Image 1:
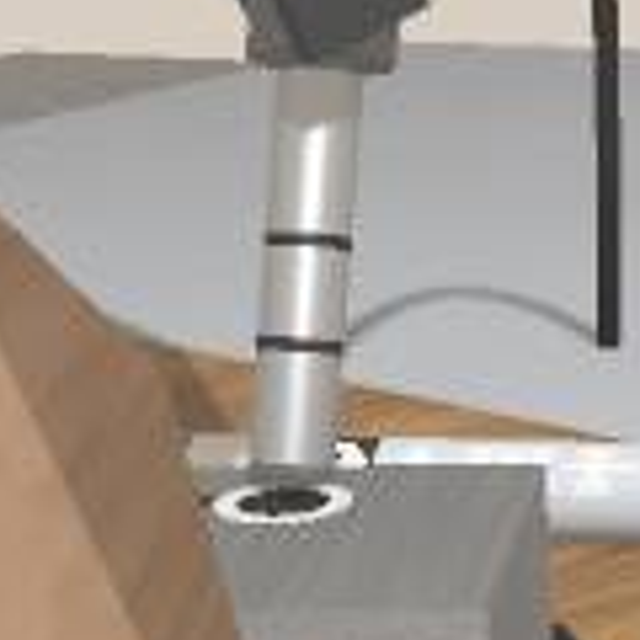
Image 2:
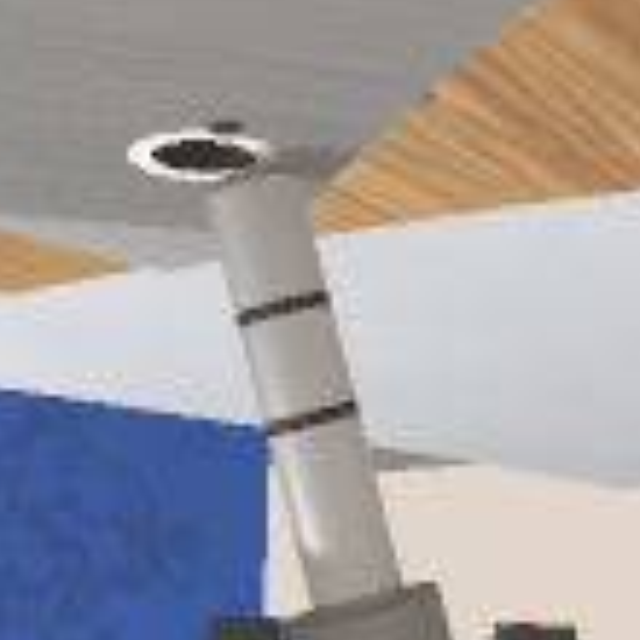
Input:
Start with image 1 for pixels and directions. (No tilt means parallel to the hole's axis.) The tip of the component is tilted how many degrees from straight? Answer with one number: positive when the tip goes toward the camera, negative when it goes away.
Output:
+17.1°

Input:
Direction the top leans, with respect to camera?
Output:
Away from the camera.

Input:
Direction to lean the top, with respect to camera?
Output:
Toward the camera.

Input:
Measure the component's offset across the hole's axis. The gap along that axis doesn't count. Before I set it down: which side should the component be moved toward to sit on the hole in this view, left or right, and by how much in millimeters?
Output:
Left, 1 millimeter

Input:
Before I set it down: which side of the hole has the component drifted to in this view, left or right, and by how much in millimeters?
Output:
Right, 1 millimeter

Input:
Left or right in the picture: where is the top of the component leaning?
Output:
Right

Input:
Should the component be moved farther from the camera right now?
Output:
No

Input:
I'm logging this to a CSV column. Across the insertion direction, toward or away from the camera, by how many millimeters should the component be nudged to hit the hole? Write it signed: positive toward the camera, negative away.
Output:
3
